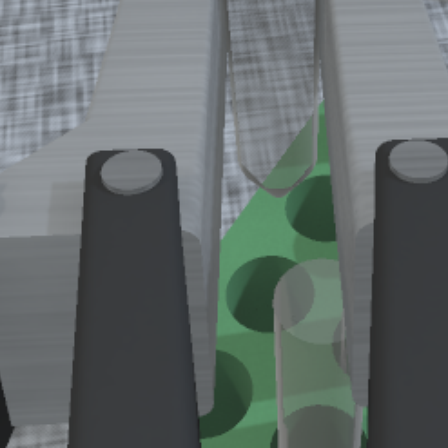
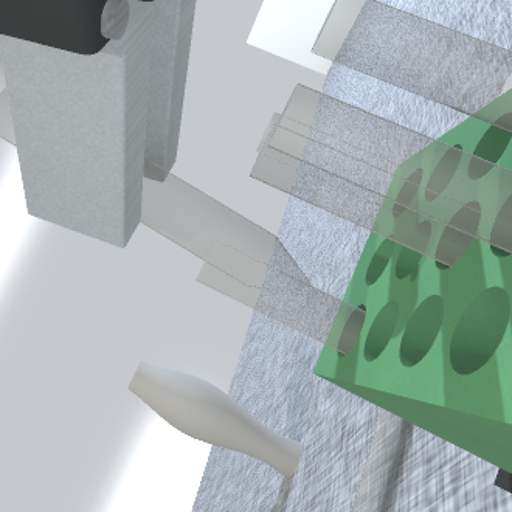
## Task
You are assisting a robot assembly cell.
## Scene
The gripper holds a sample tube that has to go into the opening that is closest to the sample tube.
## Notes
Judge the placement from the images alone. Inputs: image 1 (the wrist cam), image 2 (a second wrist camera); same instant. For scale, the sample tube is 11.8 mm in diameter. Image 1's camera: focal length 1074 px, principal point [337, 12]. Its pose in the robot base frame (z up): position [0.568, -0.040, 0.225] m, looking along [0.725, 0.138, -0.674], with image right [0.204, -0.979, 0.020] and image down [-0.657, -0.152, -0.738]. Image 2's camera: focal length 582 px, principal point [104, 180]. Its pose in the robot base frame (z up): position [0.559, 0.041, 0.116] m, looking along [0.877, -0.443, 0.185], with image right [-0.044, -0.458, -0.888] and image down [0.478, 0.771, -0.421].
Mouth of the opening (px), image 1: [270, 293]
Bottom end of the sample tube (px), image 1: [278, 189]
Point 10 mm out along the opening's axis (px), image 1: [268, 257]
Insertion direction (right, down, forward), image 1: [-0.02, 0.74, 0.67]
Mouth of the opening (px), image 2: [420, 330]
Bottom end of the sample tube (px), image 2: [306, 288]
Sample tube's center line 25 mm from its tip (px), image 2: [198, 223]
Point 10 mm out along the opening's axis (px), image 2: [368, 305]
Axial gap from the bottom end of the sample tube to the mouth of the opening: 20.2 mm
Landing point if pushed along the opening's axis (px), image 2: [406, 336]
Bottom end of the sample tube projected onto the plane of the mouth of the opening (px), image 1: [280, 264]
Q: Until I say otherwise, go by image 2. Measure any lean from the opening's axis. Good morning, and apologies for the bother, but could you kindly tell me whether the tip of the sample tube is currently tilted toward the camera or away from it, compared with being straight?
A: Away
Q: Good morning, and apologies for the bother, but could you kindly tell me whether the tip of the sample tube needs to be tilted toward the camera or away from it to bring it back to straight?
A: Toward
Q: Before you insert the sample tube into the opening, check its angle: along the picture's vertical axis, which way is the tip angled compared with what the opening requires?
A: Down
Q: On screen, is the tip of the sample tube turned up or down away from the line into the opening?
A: down
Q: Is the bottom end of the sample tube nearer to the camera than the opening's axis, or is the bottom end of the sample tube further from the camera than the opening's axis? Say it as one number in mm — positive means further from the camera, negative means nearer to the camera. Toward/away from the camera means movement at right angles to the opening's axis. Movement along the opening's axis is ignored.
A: 5.3
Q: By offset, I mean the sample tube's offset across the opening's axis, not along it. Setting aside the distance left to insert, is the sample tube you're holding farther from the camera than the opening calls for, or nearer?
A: Farther
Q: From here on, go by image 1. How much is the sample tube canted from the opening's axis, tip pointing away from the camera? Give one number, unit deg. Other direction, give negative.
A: 9
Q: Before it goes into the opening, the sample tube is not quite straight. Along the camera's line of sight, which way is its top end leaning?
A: Toward the camera
